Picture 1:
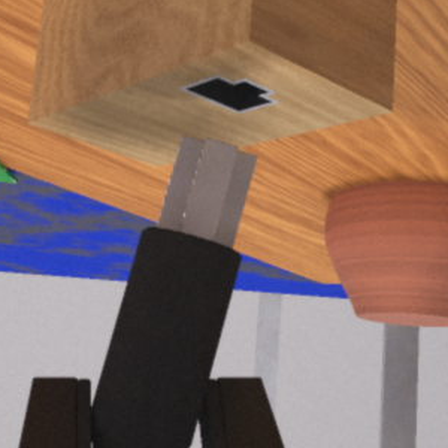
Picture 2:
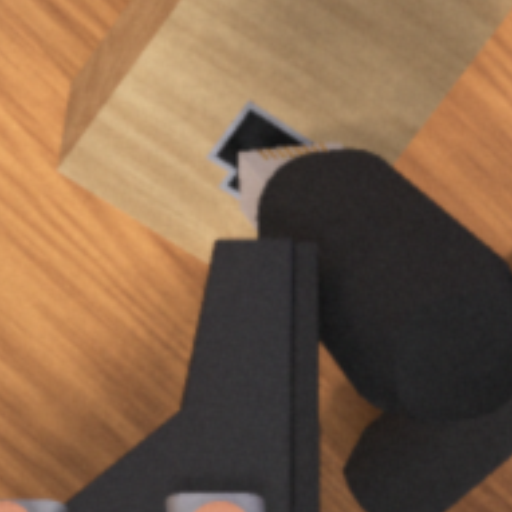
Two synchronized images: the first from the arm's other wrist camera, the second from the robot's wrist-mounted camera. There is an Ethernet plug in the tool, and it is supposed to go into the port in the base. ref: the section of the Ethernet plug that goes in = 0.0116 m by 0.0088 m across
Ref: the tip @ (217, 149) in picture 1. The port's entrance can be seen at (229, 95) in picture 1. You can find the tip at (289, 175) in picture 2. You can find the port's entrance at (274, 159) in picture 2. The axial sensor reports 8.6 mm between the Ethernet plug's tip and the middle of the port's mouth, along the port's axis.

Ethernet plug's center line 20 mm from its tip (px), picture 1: (183, 273)
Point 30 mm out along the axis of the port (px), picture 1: (213, 285)
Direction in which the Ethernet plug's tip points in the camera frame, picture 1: [0.28, -0.95, 0.12]
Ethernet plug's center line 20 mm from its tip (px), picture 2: (344, 233)
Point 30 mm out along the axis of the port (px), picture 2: (302, 269)
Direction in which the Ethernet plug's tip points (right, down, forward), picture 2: [-0.28, -0.15, 0.95]
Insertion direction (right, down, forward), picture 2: [-0.11, -0.22, 0.97]
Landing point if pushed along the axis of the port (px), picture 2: (281, 148)
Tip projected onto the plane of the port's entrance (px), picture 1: (221, 97)
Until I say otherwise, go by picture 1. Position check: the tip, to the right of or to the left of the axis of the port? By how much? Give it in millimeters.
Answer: 1.1 mm left
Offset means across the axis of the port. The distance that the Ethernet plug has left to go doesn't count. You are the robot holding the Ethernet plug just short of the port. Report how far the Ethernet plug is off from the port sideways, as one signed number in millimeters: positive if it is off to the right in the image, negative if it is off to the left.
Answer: -1.1 mm
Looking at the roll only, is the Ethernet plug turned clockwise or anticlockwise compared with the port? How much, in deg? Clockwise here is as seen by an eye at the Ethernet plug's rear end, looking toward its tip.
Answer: 36.8 degrees anticlockwise
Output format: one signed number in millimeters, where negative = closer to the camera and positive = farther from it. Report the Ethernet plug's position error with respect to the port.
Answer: 1.2
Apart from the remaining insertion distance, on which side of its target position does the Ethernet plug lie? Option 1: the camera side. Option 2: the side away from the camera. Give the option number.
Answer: 2
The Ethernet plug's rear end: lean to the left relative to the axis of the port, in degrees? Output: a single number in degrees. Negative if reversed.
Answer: +10.4
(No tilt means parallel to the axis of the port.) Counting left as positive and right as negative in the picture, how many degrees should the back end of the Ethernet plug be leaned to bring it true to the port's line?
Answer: -10.4°
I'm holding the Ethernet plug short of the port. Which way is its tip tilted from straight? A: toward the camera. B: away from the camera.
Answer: A
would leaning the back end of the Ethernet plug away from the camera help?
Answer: no
